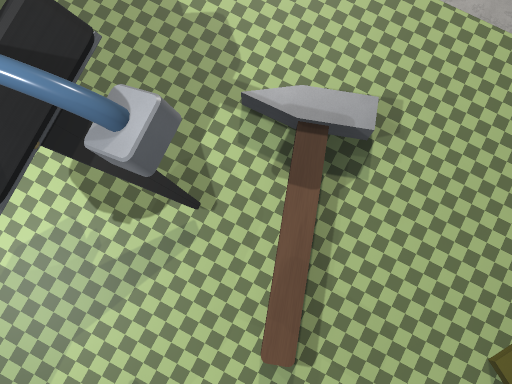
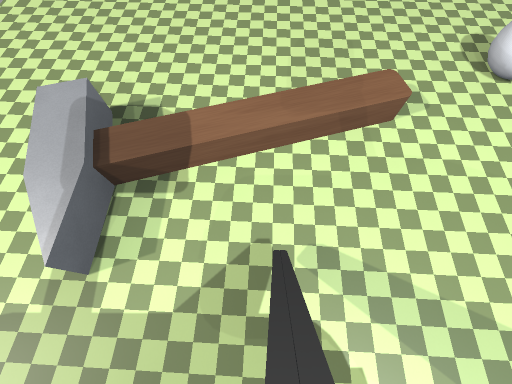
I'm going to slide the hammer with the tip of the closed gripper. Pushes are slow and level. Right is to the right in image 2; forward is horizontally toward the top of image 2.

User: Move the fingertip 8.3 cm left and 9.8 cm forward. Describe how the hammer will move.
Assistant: It slides, and turns counterclockwise by about 50° (seen from above).

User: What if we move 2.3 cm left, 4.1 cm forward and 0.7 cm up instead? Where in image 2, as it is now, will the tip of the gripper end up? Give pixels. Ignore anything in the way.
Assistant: (231, 169)

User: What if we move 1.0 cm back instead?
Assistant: (280, 278)
